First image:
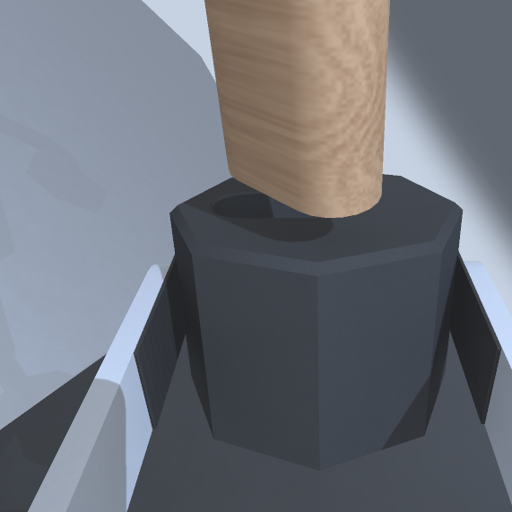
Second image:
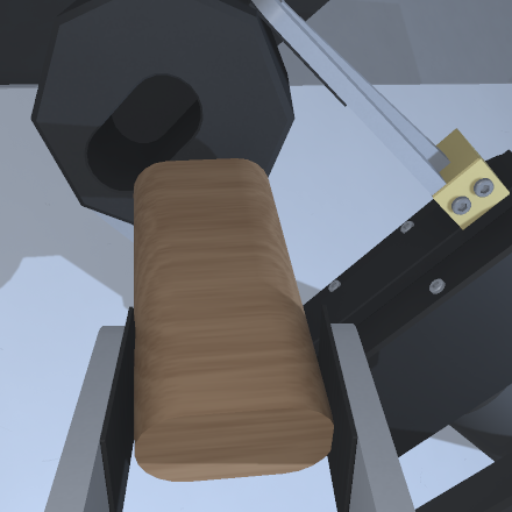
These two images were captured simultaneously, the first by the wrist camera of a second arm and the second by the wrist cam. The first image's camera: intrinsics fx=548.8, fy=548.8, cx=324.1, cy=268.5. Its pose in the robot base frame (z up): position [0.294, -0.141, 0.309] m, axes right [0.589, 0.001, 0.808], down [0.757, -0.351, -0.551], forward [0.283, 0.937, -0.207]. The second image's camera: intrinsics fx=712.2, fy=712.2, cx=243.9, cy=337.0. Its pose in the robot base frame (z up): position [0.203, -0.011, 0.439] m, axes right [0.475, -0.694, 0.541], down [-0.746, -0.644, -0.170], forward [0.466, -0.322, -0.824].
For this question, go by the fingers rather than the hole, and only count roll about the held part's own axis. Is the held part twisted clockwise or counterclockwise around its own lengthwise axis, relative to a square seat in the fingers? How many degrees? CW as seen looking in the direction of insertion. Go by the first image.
0 deg
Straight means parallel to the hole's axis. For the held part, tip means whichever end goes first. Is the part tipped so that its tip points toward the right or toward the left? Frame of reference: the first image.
Its tip points toward the right.
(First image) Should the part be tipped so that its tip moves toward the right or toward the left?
Its tip should move toward the left.
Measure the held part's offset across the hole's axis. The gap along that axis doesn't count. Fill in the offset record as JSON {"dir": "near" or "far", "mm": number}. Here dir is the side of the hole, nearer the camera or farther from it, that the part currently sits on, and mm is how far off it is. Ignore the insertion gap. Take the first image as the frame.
{"dir": "near", "mm": 18}
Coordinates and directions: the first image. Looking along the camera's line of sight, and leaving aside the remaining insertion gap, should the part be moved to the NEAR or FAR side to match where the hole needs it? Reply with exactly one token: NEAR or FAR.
FAR
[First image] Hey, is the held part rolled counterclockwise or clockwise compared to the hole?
Clockwise
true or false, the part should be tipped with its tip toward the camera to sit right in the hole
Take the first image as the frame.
true
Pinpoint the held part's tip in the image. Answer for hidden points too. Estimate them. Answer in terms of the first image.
(301, 178)
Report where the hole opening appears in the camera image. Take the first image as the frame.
(288, 203)
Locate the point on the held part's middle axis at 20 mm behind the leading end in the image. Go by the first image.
(295, 71)
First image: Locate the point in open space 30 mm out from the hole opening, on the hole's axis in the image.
(283, 63)
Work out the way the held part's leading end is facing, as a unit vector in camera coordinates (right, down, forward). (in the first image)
[0.02, 0.80, 0.60]
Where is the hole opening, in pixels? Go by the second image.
(142, 136)
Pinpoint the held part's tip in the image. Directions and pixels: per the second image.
(202, 191)
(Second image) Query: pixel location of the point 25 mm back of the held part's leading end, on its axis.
(210, 250)
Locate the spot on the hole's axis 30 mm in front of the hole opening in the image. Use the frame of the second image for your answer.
(125, 181)
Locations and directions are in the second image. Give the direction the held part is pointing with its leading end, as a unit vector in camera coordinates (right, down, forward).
[-0.11, -0.68, 0.73]
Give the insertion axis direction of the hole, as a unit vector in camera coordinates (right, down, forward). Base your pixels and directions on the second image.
[0.01, -0.56, 0.83]
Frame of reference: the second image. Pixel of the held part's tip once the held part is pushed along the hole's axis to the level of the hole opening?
(204, 174)
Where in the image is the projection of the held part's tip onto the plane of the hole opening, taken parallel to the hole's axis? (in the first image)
(302, 232)
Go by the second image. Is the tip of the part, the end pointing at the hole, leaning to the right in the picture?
No
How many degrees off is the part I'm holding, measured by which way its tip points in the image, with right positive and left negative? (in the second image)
-9°
